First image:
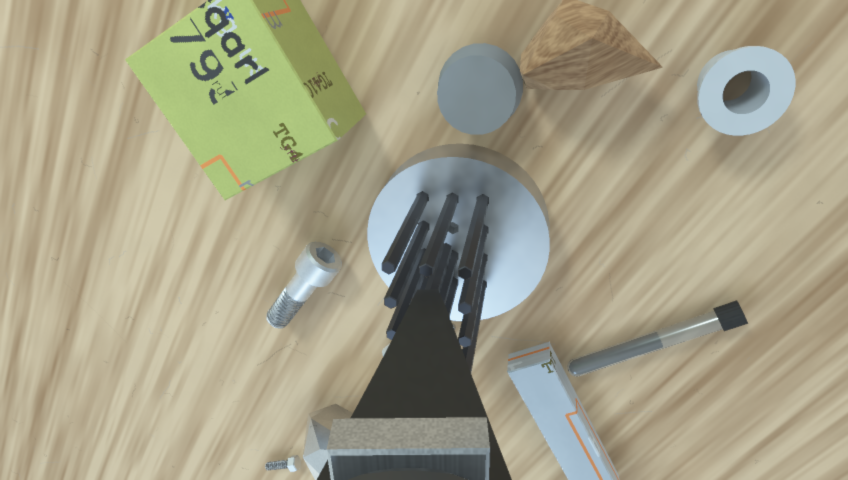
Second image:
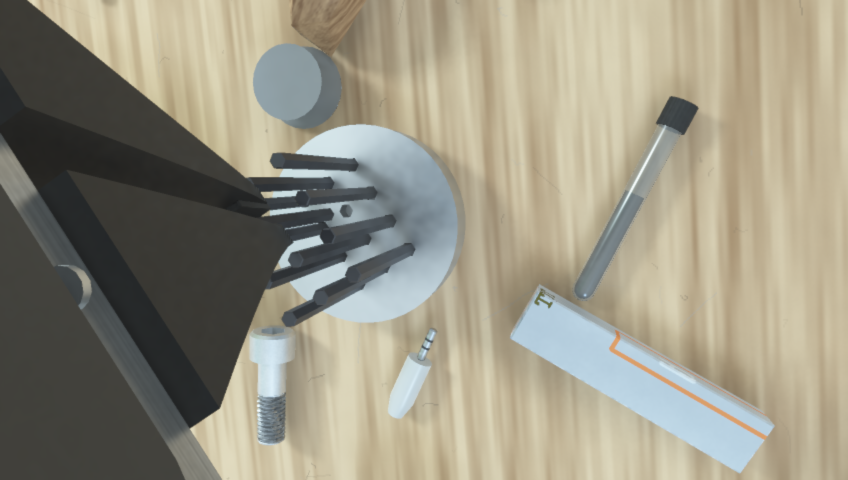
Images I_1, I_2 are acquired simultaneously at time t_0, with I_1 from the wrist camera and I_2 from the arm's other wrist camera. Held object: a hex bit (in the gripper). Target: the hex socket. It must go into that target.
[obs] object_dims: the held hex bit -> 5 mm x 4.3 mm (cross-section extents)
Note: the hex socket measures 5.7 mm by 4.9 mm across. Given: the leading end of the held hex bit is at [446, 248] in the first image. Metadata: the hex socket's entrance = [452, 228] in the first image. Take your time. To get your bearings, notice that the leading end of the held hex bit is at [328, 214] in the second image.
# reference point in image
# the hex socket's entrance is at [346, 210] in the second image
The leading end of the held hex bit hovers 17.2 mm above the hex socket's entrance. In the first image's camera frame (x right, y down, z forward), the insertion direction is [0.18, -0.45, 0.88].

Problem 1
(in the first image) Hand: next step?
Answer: It's lined up and straight, so guide it straight in.
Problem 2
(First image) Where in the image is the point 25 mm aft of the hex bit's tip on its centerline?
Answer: [435, 281]
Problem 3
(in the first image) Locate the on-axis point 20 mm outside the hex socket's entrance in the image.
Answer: [445, 250]
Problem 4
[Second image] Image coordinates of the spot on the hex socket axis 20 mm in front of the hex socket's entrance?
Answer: [324, 214]
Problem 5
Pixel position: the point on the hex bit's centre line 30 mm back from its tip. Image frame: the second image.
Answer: [288, 220]
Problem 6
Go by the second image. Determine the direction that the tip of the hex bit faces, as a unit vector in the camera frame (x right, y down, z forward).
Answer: [0.23, -0.11, 0.97]
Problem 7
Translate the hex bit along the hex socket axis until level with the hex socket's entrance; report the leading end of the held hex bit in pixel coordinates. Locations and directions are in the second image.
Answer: [346, 211]
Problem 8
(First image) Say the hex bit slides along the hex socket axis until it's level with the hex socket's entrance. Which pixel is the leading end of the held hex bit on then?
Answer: [452, 228]
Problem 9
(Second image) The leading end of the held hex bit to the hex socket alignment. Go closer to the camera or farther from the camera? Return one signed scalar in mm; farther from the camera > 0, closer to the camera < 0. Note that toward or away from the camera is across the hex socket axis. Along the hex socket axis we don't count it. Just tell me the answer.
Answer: 0
